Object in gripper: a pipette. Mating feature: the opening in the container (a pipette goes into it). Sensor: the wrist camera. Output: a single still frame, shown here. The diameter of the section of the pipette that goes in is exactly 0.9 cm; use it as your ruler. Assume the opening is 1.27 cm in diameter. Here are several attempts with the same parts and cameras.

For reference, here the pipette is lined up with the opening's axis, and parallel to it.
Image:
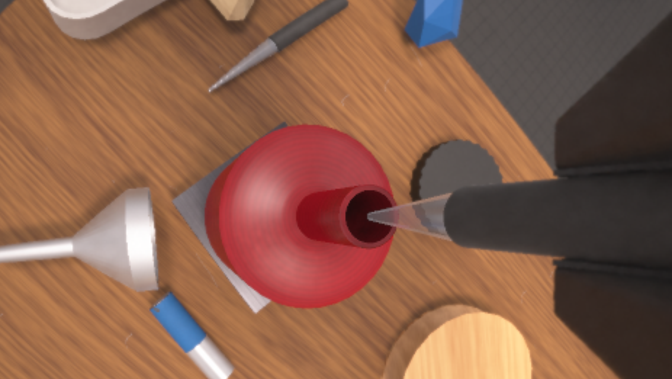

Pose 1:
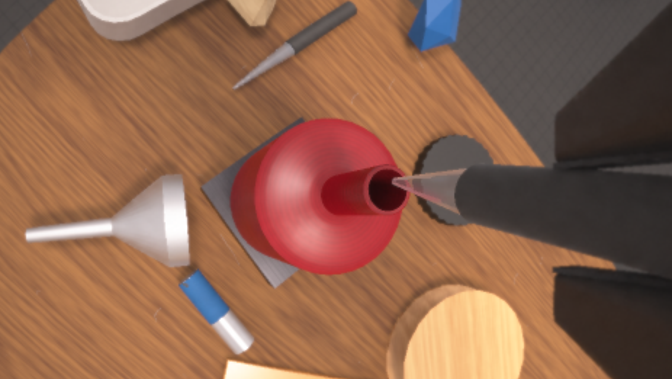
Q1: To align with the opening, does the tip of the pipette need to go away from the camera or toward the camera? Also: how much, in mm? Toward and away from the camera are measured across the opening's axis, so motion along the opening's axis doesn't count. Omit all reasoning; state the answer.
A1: away, 10.1 mm
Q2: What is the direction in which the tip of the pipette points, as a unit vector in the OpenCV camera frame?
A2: [-0.33, -0.15, 0.93]
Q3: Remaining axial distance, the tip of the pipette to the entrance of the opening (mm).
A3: 26.5 mm

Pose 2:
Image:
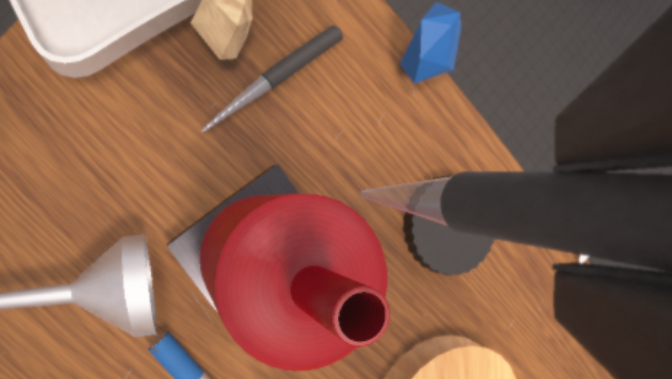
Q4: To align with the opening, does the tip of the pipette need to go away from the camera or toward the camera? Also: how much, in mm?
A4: away, 9.5 mm
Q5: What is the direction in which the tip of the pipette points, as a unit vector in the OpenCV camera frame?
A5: [-0.45, -0.11, 0.89]
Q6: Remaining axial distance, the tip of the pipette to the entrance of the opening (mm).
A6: 2.7 mm

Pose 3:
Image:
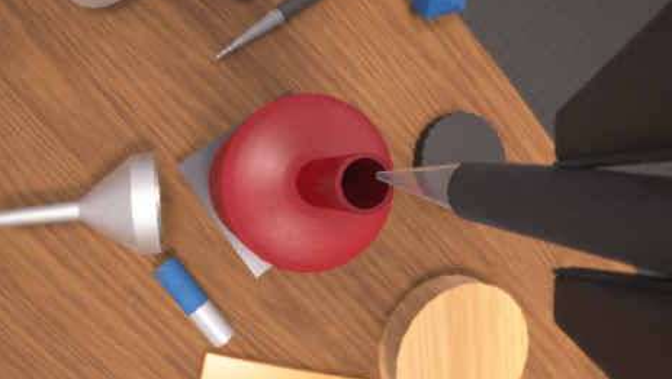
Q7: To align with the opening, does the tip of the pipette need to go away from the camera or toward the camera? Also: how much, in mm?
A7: toward, 1.7 mm
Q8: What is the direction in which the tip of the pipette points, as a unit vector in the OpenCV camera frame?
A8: [-0.39, -0.16, 0.90]
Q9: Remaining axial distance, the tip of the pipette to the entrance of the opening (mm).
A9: 4.4 mm

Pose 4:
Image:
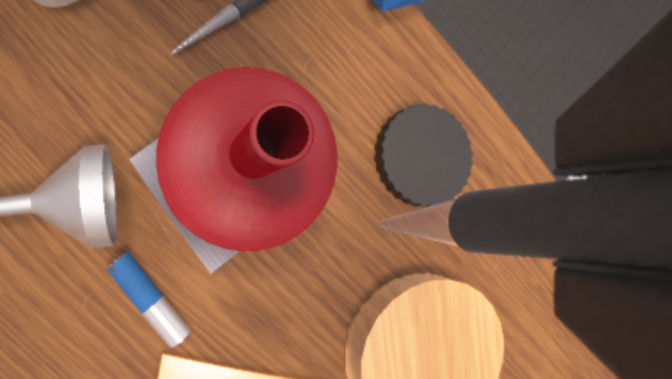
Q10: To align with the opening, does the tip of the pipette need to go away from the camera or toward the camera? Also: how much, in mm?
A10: toward, 18.1 mm
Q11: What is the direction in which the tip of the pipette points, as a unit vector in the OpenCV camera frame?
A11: [-0.38, -0.01, 0.92]
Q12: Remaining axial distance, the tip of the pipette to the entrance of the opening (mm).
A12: 3.6 mm

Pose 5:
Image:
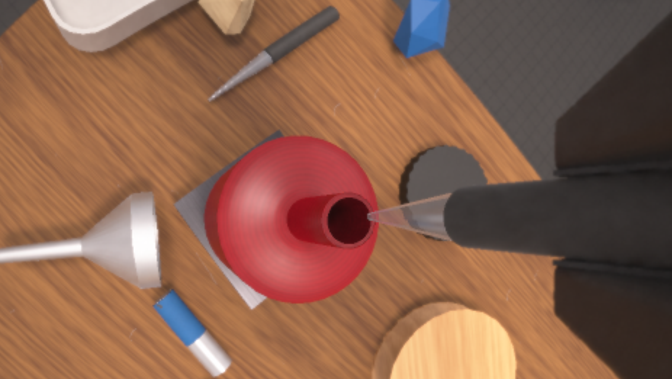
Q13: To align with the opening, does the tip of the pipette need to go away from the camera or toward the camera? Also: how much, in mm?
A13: away, 1.0 mm
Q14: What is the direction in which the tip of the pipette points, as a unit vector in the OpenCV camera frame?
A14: [-0.42, -0.04, 0.90]
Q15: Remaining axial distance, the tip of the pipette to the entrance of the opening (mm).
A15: 17.2 mm

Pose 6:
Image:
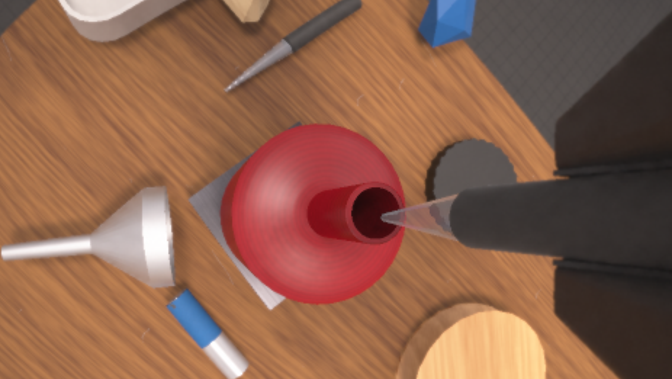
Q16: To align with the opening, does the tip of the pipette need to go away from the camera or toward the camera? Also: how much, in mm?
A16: toward, 1.3 mm
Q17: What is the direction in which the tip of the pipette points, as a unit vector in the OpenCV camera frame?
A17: [-0.37, -0.03, 0.93]
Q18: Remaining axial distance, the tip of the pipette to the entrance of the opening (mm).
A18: 2.1 mm

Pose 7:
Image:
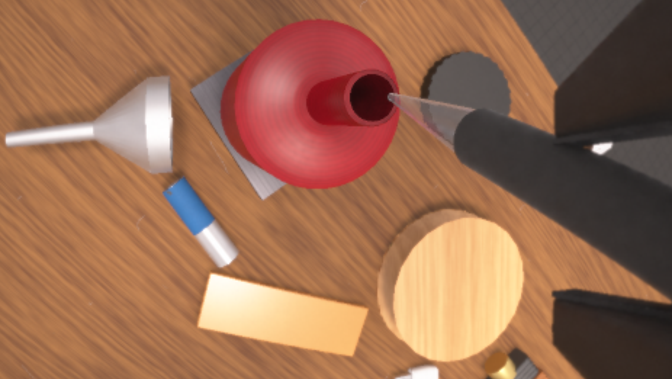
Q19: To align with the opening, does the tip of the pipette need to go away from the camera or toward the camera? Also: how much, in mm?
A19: away, 0.9 mm
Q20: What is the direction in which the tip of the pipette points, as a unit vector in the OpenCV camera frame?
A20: [-0.35, -0.40, 0.84]
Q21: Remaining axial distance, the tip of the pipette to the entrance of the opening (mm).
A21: 14.3 mm
